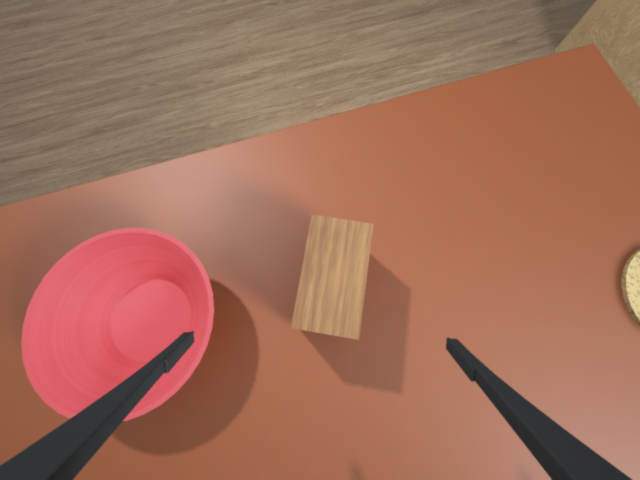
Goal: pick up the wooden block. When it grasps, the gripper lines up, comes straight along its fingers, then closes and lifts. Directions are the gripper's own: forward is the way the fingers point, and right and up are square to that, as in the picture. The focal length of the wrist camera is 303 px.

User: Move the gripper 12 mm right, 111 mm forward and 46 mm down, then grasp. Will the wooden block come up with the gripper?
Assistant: Yes.

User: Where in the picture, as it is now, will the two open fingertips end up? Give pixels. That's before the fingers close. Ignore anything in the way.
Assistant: (269, 324) and (400, 328)
